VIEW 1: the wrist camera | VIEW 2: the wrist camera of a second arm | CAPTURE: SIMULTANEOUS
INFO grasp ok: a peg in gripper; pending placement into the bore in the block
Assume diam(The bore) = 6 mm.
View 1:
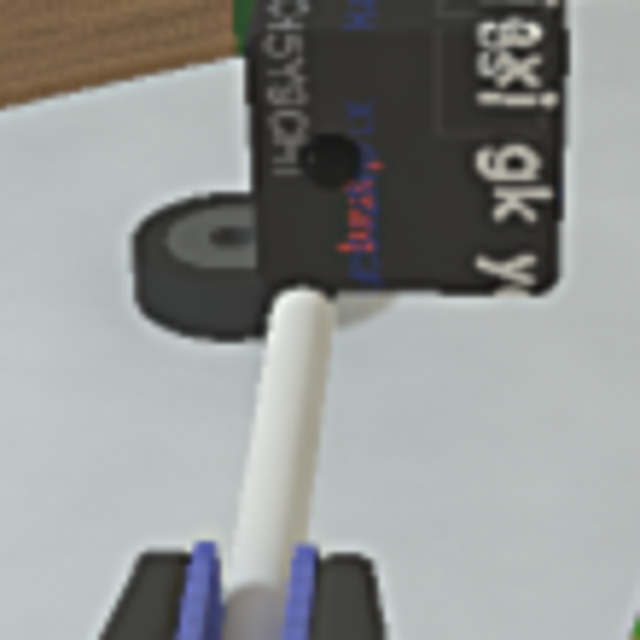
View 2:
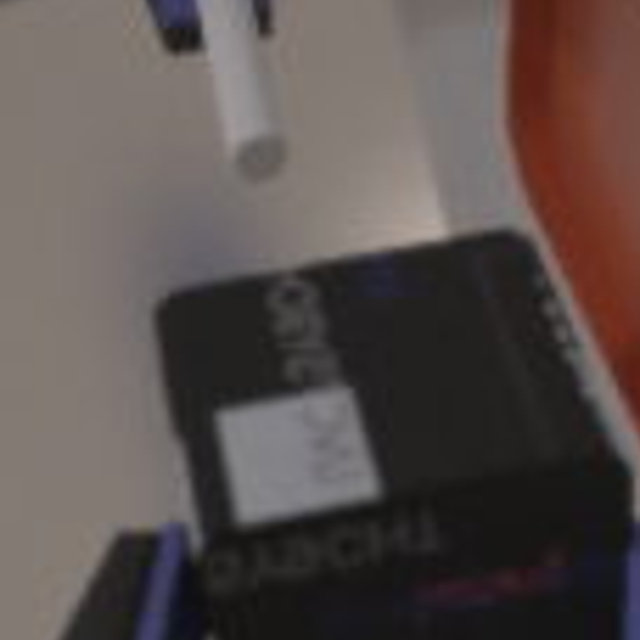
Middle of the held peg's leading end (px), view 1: (304, 311)
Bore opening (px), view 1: (330, 161)
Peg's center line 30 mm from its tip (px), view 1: (264, 586)
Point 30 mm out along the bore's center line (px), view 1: (298, 371)
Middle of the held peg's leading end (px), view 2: (259, 158)
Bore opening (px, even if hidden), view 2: (343, 337)
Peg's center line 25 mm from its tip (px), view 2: (227, 16)
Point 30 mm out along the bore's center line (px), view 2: (282, 124)
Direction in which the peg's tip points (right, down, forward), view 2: [0.27, 0.71, -0.65]
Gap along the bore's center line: 25.7 mm
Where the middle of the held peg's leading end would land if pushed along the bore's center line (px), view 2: (309, 345)
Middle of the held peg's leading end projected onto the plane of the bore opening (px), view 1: (331, 137)
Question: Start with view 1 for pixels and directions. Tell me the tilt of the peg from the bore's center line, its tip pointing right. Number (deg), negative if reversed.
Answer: 0
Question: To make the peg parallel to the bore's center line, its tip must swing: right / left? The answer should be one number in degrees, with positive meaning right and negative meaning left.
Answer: 0
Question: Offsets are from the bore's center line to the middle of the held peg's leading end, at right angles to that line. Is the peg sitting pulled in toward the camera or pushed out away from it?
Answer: Pulled in toward the camera, 2.5 mm.
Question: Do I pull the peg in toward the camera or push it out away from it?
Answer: Push it out away from the camera, 2.5 mm.
